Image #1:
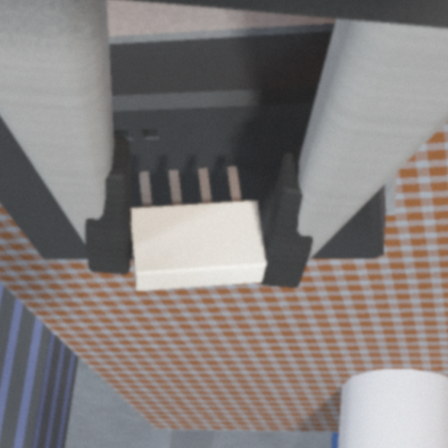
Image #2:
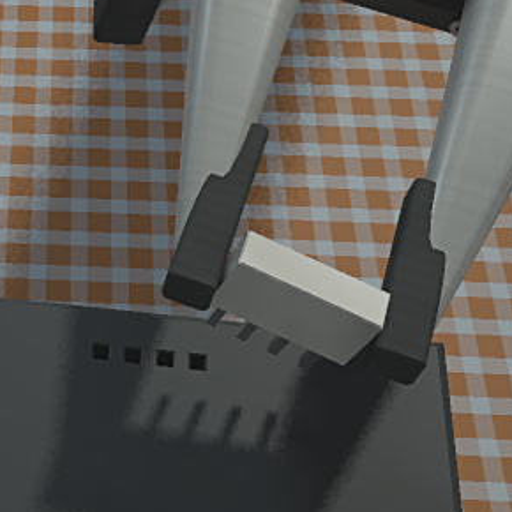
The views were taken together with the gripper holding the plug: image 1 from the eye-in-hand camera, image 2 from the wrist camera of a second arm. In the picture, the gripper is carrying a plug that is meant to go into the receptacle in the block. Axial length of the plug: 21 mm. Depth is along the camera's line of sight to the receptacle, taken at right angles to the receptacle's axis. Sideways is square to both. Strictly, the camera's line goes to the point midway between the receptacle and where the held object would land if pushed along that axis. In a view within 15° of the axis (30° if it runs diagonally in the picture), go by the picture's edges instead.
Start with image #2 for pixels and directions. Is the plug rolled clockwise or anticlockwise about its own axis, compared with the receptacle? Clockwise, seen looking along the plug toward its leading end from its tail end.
clockwise
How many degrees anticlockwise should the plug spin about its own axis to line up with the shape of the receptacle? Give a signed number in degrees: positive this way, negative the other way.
+15
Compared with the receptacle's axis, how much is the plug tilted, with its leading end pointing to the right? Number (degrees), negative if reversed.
-12
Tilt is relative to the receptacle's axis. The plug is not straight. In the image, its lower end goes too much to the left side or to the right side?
left
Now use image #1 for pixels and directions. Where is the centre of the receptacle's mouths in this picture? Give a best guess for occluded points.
[109, 135]
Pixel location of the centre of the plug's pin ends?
[187, 171]
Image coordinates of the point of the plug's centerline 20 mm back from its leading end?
[200, 274]
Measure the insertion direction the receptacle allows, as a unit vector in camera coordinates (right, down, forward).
[0.10, -0.94, 0.31]
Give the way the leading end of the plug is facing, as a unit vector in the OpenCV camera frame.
[-0.11, -0.93, 0.35]
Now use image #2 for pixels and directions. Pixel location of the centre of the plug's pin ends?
[257, 342]
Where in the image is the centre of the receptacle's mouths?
[149, 356]
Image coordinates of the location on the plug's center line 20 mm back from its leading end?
[313, 280]
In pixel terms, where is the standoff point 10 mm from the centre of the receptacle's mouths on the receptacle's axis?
[156, 327]
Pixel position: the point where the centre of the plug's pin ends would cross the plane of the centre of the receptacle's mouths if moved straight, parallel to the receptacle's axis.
[248, 365]
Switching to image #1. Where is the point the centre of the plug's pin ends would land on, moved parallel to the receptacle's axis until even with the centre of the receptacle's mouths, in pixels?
[192, 131]
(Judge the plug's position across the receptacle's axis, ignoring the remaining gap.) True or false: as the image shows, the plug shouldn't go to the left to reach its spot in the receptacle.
False
